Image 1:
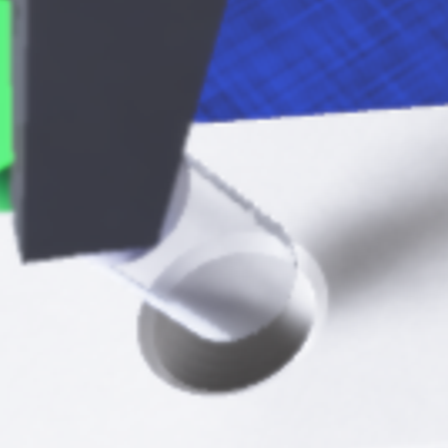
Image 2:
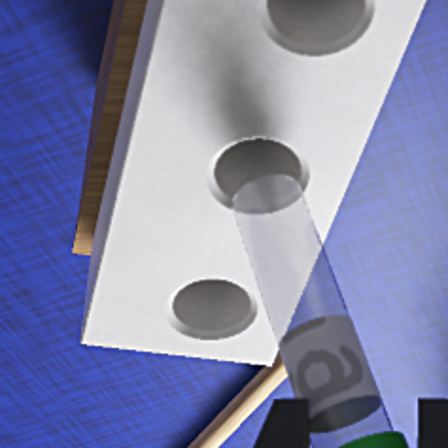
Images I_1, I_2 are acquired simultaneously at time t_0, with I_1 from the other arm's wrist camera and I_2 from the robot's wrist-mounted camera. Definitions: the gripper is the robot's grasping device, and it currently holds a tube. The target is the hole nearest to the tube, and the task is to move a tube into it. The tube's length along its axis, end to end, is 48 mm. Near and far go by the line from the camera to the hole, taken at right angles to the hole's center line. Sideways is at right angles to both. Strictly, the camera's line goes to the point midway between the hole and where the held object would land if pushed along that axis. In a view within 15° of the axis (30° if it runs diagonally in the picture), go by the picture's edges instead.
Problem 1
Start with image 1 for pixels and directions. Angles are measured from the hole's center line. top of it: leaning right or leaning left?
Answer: left
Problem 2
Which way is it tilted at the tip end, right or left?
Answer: right
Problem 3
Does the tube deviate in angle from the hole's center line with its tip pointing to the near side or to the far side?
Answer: far side
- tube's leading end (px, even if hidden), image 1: (239, 278)
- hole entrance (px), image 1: (232, 312)
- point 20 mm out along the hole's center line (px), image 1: (188, 165)
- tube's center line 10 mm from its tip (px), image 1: (192, 244)
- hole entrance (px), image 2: (258, 177)
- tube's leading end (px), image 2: (264, 193)
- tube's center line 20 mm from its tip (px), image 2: (307, 312)
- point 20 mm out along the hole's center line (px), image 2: (263, 274)
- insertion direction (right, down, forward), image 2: [-0.12, -0.65, 0.75]
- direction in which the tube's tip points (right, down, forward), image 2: [-0.34, -0.79, 0.50]
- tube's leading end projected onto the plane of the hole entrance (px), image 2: (263, 170)
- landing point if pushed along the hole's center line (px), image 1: (250, 315)
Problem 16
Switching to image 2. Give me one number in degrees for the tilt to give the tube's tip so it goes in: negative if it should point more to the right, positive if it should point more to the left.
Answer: -14.1°
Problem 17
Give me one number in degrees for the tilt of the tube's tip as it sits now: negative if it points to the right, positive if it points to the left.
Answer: +14.1°
